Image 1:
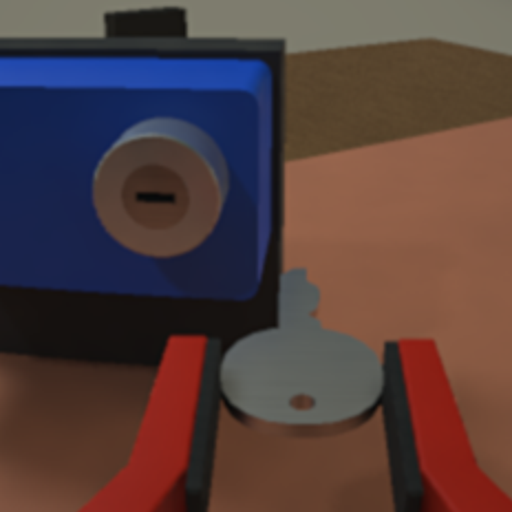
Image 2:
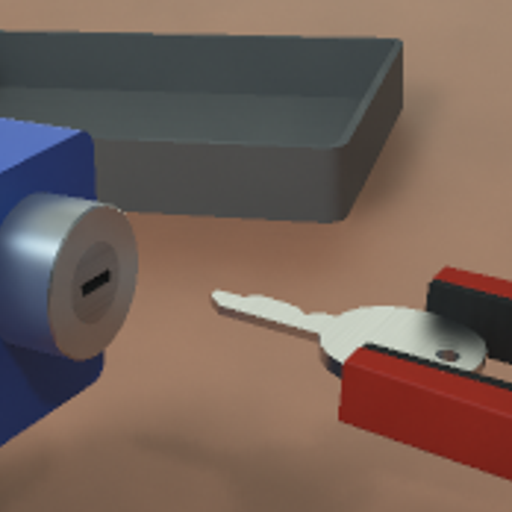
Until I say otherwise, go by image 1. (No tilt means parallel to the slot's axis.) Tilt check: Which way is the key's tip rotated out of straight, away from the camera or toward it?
The tip is rotated 4° toward the camera.
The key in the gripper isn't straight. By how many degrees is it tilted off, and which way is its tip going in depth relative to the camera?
4°, tip toward the camera
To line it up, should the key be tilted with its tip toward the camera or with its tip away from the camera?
Tilt it 4° with its tip away from the camera.
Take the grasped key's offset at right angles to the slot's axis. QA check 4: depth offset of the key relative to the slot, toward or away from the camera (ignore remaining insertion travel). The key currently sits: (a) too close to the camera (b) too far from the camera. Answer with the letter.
b
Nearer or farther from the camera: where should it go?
nearer
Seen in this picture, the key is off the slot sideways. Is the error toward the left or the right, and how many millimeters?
Toward the right, 31.3 mm
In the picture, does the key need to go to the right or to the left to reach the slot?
It needs to go to the left.
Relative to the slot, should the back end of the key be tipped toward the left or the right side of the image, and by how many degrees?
Toward the left side, 5 degrees
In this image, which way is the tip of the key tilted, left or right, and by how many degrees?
Left, 5 degrees
